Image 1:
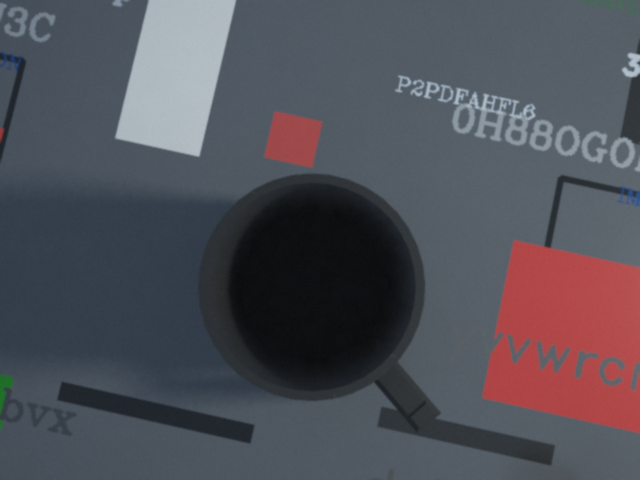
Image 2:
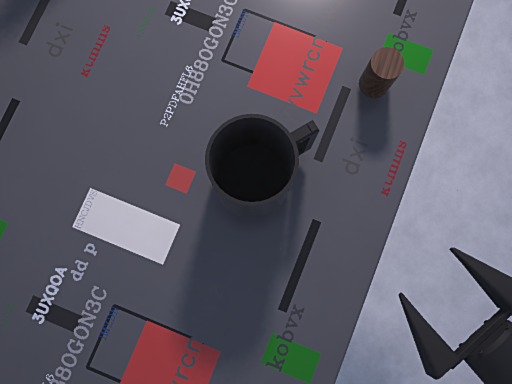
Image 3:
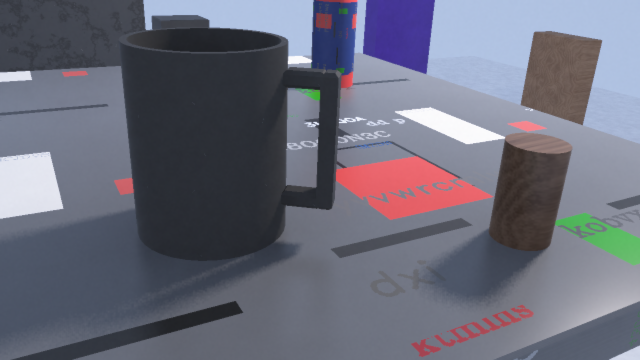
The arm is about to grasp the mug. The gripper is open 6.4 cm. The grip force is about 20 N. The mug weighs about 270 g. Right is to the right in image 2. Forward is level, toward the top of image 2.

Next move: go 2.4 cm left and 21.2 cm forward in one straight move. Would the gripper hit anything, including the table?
No
